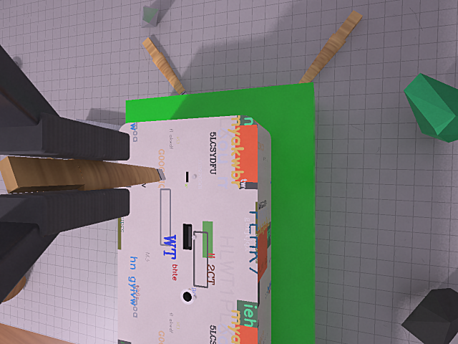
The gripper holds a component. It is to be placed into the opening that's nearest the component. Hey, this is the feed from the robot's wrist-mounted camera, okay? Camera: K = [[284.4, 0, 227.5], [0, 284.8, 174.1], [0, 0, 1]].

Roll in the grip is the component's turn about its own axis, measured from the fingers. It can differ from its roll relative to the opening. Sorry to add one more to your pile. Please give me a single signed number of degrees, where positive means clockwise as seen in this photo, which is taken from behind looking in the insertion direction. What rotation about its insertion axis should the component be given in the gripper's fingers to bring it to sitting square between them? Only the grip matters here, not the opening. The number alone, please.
25.6
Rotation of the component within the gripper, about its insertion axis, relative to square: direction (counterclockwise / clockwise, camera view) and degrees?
counterclockwise, 25.6°
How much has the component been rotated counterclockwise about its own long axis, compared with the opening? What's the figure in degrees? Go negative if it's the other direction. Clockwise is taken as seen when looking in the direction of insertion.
25.6
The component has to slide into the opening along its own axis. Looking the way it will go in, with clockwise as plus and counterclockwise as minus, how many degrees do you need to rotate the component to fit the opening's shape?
+25.6°
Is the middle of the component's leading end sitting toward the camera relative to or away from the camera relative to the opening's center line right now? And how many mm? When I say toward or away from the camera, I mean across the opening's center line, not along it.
toward, 0.1 mm
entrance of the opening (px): (187, 176)
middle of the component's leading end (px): (163, 174)
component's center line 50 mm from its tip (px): (52, 174)
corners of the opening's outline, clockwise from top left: (186, 171), (188, 171), (188, 182), (186, 182)
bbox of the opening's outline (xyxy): [186, 171, 188, 182]
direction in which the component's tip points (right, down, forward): [0.31, 0.00, 0.95]
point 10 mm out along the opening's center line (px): (177, 177)
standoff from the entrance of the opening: 22.0 mm
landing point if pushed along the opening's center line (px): (187, 174)
